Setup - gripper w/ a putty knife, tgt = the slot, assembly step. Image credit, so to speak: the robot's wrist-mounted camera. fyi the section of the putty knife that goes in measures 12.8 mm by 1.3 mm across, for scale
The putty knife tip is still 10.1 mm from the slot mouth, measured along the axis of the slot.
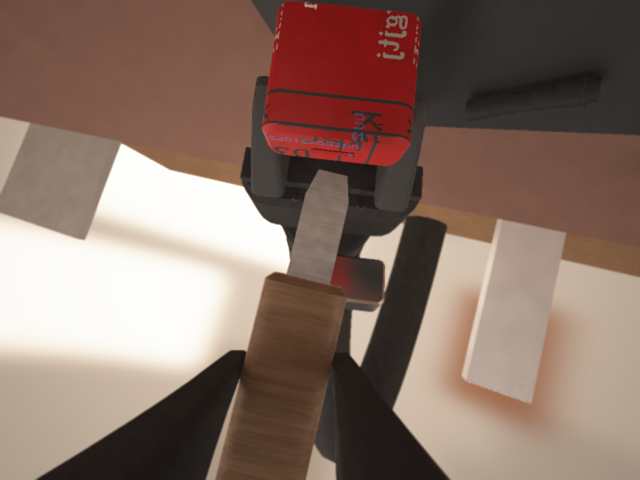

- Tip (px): (333, 173)
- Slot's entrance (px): (333, 152)
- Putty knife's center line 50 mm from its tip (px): (293, 341)
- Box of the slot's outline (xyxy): [313, 149, 354, 156]
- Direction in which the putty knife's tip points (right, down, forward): [0.23, -0.97, 0.08]
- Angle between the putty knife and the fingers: 75°
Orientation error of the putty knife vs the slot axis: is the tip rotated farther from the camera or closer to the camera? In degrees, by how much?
Closer, 1°
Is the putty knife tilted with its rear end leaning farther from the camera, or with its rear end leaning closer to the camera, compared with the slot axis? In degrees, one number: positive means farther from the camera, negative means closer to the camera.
1
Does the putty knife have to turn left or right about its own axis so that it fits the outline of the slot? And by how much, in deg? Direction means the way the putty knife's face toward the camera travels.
Left, 2°
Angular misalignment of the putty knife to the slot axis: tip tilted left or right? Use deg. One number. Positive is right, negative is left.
7
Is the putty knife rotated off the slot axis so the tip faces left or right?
Right
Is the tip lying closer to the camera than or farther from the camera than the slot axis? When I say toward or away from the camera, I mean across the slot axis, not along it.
Closer
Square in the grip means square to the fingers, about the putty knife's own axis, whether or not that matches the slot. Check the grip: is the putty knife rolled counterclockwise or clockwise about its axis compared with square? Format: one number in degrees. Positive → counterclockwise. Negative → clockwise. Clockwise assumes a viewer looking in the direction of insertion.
-2
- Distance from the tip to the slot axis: 10 mm
